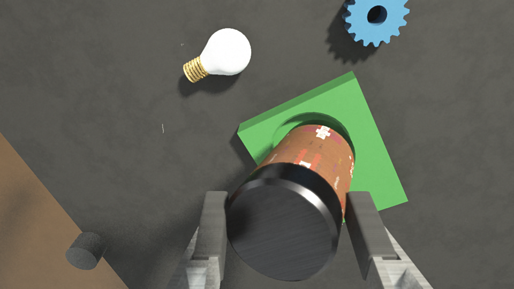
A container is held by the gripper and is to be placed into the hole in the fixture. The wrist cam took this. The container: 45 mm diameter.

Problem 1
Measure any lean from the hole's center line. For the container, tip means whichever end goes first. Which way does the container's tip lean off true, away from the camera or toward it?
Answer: Away
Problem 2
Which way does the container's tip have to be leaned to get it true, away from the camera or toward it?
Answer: Toward
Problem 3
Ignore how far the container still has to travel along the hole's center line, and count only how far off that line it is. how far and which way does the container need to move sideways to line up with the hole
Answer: 4.6 mm left
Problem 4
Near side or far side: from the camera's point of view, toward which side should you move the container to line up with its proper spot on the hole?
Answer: Far side
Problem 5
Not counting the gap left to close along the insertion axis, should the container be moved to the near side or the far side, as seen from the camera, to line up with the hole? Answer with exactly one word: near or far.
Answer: far
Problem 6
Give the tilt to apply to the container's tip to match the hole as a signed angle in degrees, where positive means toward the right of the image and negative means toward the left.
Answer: -13°
